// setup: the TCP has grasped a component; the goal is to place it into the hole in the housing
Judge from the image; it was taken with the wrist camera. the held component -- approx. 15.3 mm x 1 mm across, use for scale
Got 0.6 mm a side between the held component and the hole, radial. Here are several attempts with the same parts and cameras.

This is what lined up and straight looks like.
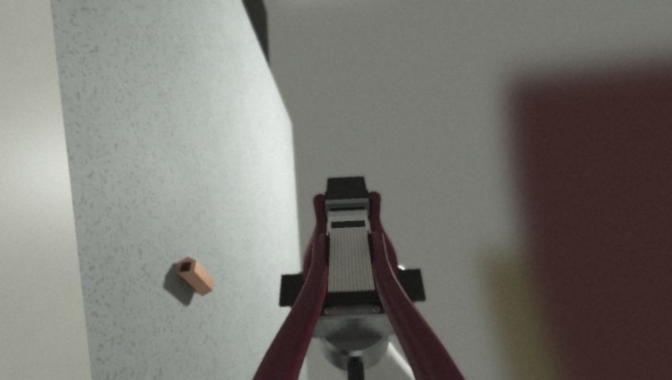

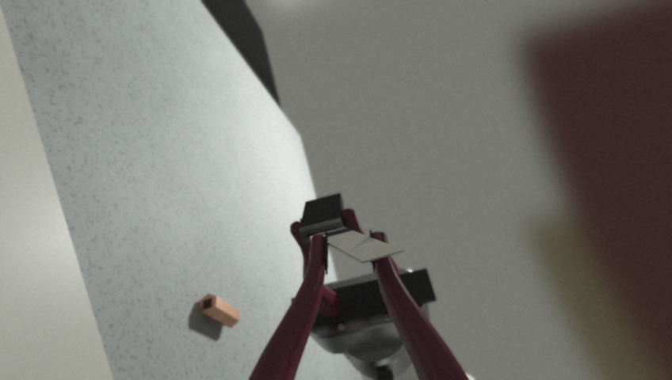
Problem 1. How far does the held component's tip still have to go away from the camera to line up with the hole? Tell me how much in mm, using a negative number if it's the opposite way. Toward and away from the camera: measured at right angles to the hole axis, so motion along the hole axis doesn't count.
5
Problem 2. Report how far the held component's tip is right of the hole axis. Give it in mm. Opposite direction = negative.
4
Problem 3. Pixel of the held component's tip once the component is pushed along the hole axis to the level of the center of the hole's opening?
(329, 224)

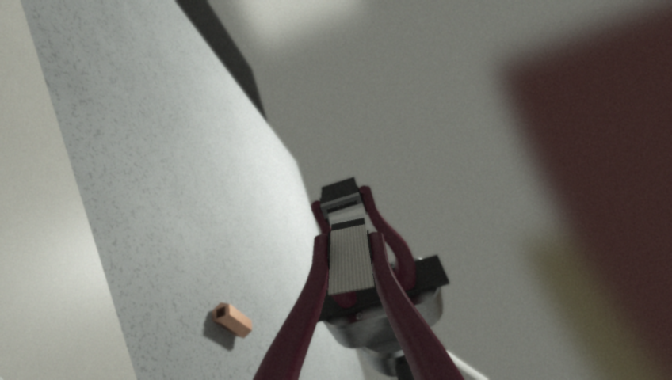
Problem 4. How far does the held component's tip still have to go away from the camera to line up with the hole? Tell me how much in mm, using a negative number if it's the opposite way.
2
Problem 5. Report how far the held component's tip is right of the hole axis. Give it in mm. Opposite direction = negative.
2
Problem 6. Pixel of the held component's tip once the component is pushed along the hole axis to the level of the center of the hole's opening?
(345, 202)

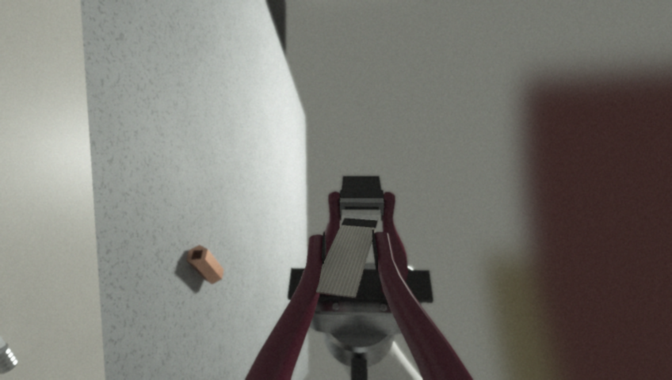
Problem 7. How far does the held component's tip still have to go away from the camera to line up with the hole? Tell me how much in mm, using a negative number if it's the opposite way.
2
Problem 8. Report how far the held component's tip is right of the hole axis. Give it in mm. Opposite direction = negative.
0
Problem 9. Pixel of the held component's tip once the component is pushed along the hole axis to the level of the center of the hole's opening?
(362, 205)

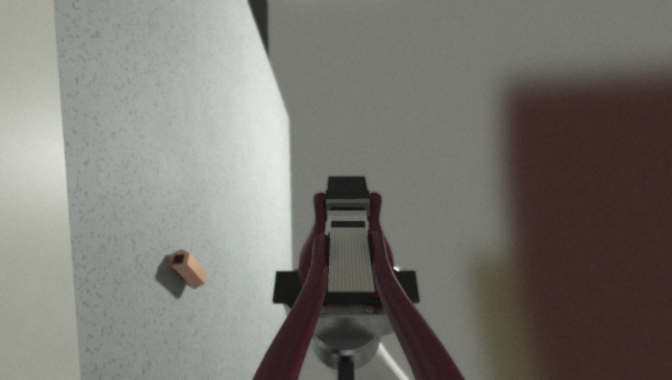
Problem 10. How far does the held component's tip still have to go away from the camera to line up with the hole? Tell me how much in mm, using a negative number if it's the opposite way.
0
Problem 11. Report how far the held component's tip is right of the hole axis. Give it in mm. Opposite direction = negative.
0
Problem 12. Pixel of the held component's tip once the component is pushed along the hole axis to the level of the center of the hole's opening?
(347, 210)

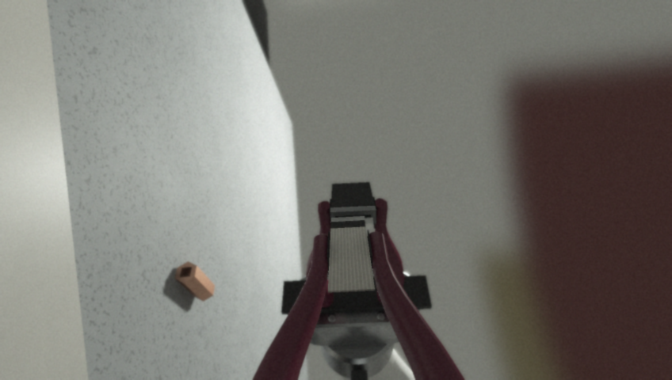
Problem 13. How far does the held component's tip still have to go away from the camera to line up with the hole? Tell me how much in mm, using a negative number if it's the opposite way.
1
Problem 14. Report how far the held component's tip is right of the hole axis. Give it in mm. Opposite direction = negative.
-3
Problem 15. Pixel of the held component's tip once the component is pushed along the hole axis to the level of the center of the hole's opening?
(347, 215)

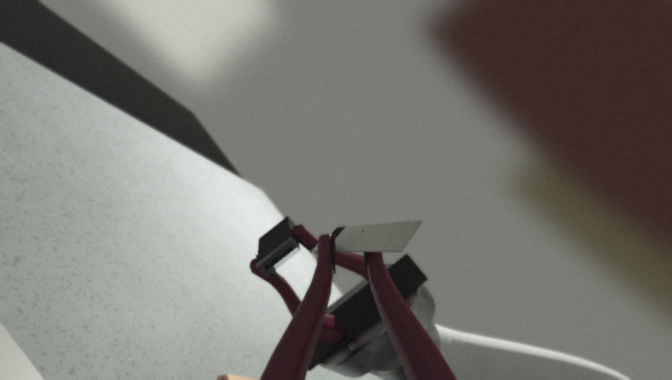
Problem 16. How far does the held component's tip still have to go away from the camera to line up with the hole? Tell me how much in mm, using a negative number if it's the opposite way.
9
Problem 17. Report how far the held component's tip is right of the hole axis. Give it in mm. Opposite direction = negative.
22
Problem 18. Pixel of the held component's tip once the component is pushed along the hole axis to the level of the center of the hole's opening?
(320, 233)
